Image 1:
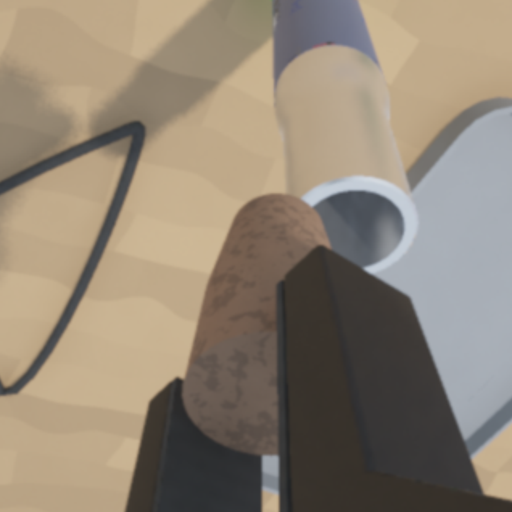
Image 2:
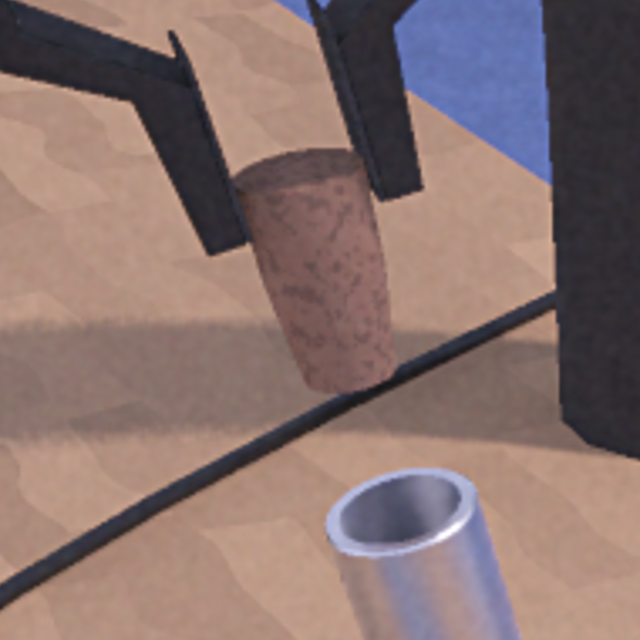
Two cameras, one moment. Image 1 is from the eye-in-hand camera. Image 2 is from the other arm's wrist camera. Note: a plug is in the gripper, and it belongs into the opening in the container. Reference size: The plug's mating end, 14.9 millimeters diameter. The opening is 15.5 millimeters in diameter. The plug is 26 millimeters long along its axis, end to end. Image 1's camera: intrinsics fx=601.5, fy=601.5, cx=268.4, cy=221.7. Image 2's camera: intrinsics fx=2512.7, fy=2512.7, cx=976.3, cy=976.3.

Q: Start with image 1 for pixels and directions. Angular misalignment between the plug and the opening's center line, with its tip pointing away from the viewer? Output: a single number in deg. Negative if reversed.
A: 7

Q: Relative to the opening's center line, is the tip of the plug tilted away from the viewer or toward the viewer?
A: away

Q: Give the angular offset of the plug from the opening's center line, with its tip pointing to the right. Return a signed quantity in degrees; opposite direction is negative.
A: 1

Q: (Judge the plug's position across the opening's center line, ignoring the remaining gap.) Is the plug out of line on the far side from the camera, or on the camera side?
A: On the camera side, 10.9 mm.

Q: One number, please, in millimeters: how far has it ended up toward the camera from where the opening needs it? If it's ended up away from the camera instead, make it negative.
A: +10.9 mm
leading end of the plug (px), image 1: (277,233)
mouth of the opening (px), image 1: (352,232)
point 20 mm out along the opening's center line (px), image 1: (369,337)
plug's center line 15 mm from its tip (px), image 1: (275,314)
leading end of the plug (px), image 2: (350,374)
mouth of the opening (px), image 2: (399,509)
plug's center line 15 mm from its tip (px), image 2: (320,258)
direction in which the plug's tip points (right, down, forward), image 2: [0.09, 0.80, 0.60]
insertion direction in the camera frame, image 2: [0.13, 0.72, 0.68]
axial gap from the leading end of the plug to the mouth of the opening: 11.6 mm
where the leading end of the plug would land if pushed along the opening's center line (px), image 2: (377,454)
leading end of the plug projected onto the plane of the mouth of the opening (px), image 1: (276,178)
